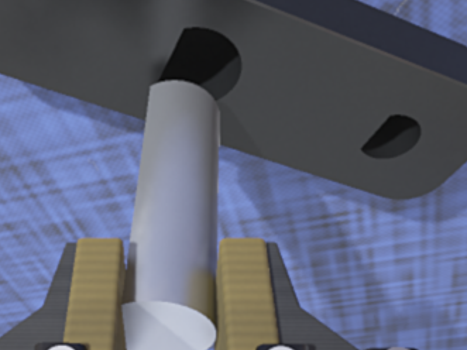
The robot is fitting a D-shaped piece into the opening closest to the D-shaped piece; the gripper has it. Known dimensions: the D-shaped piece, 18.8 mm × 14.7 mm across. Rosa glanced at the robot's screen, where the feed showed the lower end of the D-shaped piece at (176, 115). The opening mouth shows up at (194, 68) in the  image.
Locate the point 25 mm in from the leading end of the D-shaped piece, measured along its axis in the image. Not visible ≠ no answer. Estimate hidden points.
(168, 202)
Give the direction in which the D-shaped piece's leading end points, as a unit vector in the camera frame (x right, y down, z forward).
[0.07, -0.75, 0.65]
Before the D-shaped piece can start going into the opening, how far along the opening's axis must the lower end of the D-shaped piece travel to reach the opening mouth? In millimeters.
4.1 mm
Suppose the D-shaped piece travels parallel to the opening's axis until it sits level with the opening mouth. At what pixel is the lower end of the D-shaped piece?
(176, 103)
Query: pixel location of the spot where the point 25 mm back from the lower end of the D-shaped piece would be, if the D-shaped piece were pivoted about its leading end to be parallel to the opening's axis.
(173, 202)
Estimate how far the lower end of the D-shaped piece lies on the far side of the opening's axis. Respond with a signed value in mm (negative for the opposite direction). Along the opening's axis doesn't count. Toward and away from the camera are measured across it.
9.4
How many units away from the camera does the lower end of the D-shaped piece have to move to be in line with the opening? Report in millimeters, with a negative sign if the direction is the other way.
-9.4
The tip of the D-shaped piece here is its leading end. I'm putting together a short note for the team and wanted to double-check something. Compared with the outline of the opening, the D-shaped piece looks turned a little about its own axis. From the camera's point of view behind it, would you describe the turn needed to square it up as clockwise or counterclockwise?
Clockwise
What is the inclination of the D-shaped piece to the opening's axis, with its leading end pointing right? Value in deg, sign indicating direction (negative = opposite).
2
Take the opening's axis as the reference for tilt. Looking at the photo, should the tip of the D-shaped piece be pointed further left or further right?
It should be pointed further left.
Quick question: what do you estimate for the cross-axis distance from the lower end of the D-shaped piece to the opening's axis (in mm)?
10.1
